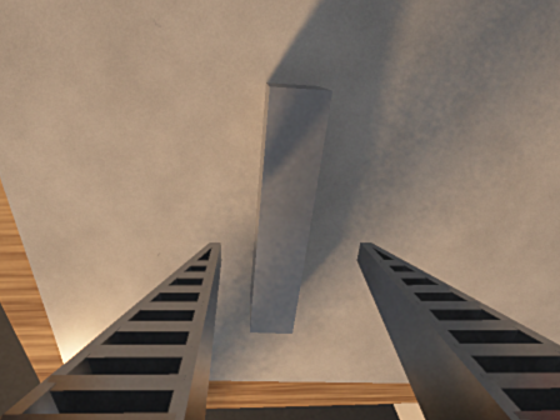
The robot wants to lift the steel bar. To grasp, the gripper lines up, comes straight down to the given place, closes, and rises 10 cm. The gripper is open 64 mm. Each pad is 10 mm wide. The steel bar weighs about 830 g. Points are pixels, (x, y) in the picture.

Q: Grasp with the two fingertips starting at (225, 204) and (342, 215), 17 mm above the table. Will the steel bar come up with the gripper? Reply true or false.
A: true
